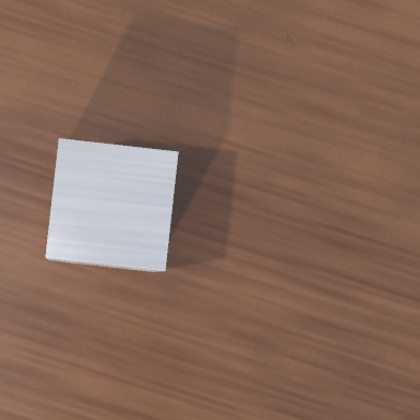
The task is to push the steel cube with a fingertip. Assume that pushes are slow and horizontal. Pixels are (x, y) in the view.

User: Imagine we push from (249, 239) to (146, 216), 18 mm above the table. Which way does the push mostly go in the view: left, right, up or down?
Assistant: left

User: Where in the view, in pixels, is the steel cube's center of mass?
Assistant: (108, 209)

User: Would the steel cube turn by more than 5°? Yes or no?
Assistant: No
